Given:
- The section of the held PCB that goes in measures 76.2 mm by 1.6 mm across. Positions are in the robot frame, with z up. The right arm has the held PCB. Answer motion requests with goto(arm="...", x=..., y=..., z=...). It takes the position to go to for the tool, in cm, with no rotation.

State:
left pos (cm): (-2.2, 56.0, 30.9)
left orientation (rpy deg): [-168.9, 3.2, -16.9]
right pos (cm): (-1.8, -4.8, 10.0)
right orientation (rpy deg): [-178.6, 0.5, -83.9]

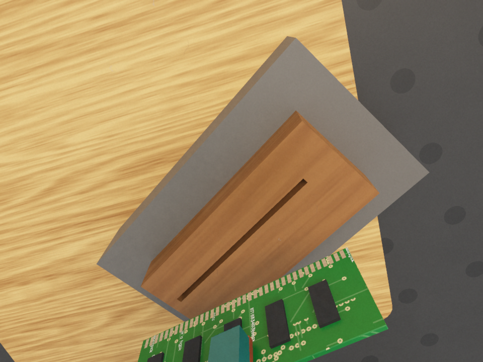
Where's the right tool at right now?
(-1.8, -4.8, 10.0)
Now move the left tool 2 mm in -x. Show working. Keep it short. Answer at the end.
Now at (-2.2, 56.0, 30.9)
Move by (-0.2, 0.0, 0.0)
x: -2.2 - 0.2 = -2.4
y: 56.0 + 0.0 = 56.0
z: 30.9 + 0.0 = 30.9
Answer: goto(arm="left", x=-2.4, y=56.0, z=30.9)
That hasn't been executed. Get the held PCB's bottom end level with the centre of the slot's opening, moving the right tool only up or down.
goto(arm="right", x=-1.8, y=-4.8, z=7.0)
